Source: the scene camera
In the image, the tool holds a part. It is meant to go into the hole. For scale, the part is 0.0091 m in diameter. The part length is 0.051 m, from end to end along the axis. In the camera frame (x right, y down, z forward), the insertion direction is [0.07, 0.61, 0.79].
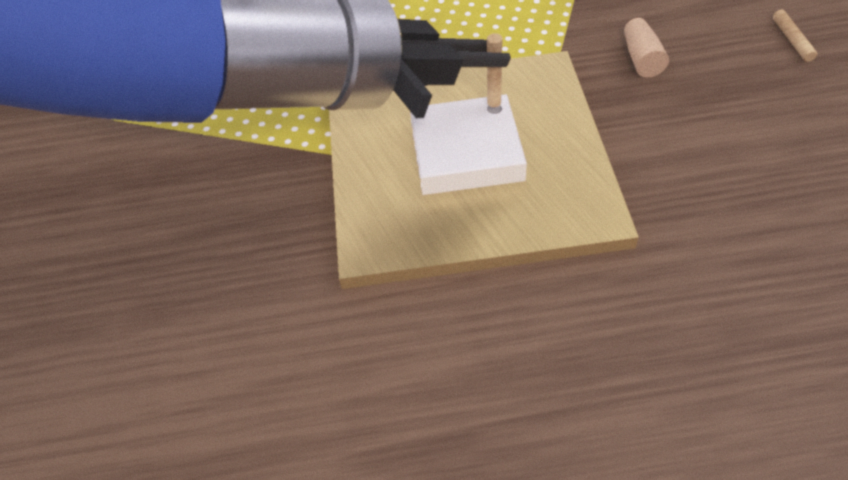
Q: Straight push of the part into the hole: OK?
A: Not yet. Move the part 1 mm to the near side. Then slide it straight in.
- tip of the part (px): (494, 102)
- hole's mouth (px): (494, 108)
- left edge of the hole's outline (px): (486, 108)
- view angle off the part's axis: 48 degrees
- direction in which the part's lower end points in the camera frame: [0.07, 0.61, 0.79]
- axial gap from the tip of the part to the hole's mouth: 4 mm
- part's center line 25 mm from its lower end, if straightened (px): (494, 72)
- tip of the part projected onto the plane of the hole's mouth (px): (494, 107)
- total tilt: 0 degrees
